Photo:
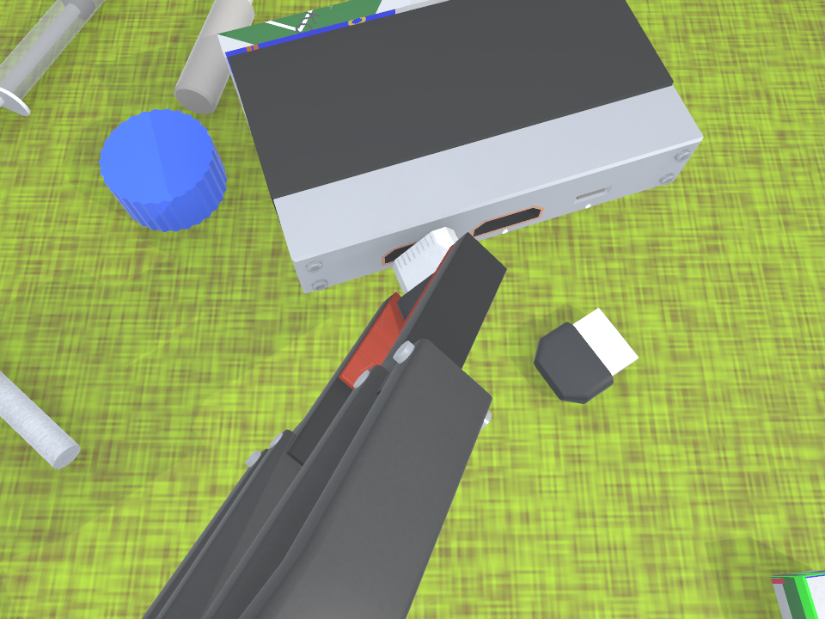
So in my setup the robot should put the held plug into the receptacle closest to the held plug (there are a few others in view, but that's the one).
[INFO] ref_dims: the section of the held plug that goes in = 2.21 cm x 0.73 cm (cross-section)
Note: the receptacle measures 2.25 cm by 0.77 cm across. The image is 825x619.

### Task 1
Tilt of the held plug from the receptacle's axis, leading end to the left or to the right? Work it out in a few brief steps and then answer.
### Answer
Leading end at x=419, y=247
10 mm back along its center line: x=431, y=274
If it were straight, that would be at x=430, y=276
The difference has a component of 1.9 px to the right
At about 3.36 px/mm, that's 1.9 / 3.36 = 0.6 mm
Its tail end leans asin(0.6 / 10) = 3° that way, so its leading end points to the left
=> Left

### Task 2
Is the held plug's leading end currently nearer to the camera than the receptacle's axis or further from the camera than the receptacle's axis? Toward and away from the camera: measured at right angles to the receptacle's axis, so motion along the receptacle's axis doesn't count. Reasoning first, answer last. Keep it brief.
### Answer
Leading end at x=419, y=247, receptacle at x=419, y=247
Gap along the axis ≈ 1.6 mm
Pushed straight in, it lands at x=417, y=243
Its miss has a component of 4.6 px nearer to the camera
Scale that way ≈ 1.38 px/mm
Offset = 4.6 / 1.38 = 3.3 mm
=> Nearer

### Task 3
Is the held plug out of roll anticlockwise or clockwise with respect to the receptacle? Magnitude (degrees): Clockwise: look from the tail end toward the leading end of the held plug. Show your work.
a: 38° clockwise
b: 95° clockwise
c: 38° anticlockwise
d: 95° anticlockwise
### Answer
Across its leading end, its midline runs from x=393, y=267 to x=446, y=226
Matched to the receptacle, that would run from x=385, y=259 to x=452, y=235
So it's rolled about 38° anticlockwise
=> c

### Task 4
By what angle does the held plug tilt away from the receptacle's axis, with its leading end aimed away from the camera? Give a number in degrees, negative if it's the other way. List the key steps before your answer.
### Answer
If it were straight, the held plug would be seen about 65° from end-on
It's seen about 62° from end-on
Its tail end leans 65 - 62 = 3° nearer to the camera, so its leading end points further from the camera
=> +3

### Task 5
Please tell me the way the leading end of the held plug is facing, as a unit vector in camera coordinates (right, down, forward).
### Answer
[-0.37, -0.84, 0.39]
